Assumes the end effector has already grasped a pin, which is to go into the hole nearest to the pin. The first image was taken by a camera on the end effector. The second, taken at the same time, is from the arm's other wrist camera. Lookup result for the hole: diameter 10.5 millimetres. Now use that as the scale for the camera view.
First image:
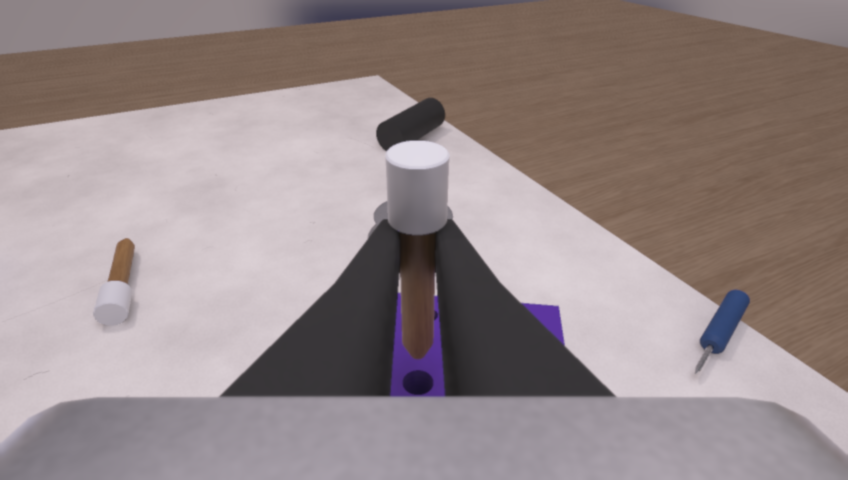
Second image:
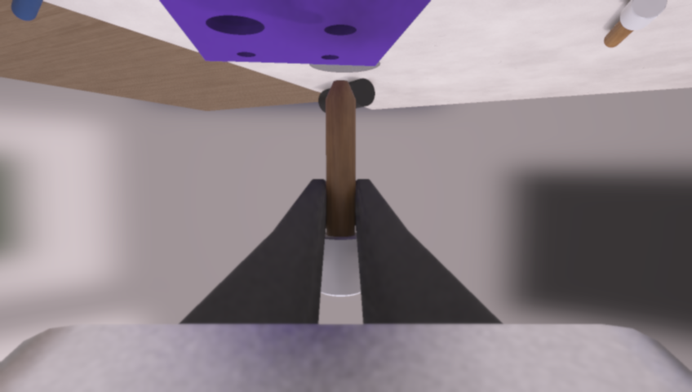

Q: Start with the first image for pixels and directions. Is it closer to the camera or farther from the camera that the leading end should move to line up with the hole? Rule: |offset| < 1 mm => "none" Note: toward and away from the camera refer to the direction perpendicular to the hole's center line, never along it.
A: farther
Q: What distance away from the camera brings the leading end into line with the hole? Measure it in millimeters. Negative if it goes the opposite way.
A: 2.9
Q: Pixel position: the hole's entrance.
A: [418, 382]
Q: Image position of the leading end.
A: [417, 353]
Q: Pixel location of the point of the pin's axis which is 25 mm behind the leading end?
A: [417, 292]
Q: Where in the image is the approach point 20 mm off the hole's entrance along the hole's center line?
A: [418, 339]
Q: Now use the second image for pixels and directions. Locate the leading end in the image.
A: [340, 81]
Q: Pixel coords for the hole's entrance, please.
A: [340, 30]
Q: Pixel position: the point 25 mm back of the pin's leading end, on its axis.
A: [340, 160]
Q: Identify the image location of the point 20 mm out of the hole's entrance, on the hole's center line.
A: [340, 93]
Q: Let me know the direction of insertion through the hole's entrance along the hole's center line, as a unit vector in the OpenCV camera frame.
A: [0.00, -1.00, -0.08]
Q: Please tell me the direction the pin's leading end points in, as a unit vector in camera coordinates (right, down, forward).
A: [0.00, -1.00, -0.07]
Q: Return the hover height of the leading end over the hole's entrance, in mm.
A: 16.8
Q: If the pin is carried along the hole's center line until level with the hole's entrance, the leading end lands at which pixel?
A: [340, 27]
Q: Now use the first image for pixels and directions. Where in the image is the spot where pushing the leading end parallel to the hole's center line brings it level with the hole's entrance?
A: [417, 389]
